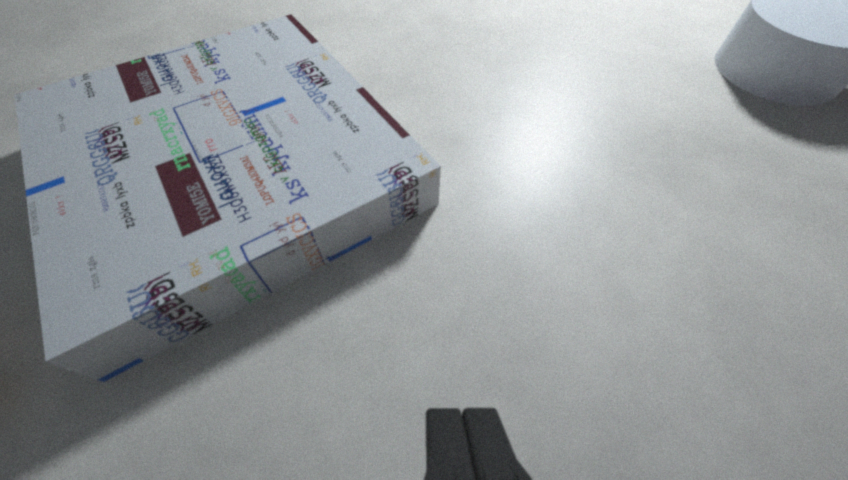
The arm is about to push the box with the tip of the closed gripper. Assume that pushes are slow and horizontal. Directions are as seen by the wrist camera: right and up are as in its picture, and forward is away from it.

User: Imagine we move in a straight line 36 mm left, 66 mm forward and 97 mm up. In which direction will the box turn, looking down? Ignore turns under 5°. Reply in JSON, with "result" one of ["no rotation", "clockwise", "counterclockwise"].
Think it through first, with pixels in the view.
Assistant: The push goes from (461, 439) to (362, 133).
In the view, it goes mostly up.
The center of mass is at (223, 148).
The push's line passes right of the center of mass.
Pushing up, right of the center of mass, turns it counterclockwise.
Answer: {"result": "counterclockwise"}

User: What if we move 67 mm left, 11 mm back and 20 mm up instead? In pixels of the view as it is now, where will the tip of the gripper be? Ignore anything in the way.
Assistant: (173, 377)

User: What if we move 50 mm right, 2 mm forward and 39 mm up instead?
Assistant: (652, 285)

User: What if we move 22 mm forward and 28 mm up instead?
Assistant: (454, 314)

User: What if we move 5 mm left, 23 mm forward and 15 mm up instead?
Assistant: (438, 354)
